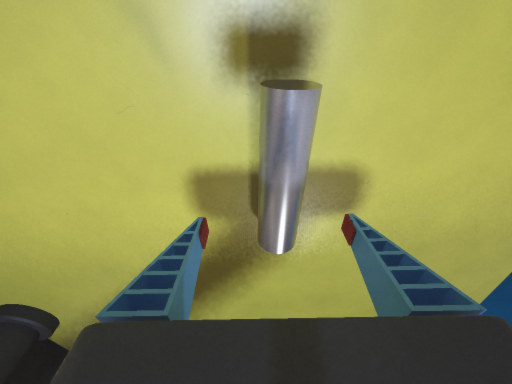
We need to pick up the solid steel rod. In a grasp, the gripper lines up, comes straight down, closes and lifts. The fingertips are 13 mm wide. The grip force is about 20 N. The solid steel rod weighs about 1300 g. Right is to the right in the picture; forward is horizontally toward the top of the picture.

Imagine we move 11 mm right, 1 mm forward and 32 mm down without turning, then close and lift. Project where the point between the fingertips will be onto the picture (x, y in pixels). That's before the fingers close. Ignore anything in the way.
(286, 192)

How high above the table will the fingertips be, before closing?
36 mm

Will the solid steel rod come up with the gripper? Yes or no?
No

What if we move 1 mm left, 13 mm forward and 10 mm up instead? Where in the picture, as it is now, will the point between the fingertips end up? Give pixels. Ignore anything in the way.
(276, 219)

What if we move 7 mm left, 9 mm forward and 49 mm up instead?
(267, 288)

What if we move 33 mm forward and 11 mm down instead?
(276, 168)
